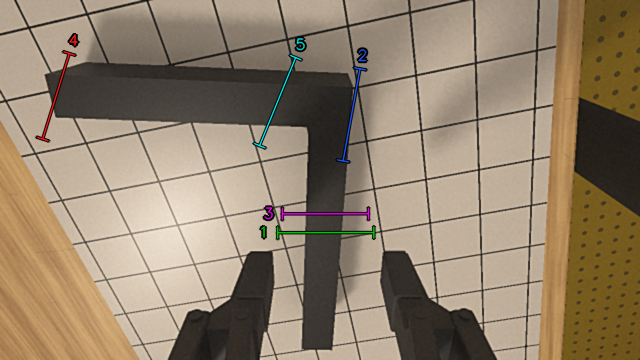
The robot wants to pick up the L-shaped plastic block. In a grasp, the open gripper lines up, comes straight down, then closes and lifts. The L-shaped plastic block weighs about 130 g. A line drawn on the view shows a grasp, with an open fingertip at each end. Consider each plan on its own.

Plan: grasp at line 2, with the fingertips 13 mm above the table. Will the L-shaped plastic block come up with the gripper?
No.

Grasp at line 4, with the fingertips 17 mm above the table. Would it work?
No.

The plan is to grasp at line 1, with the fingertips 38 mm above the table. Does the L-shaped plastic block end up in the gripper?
No
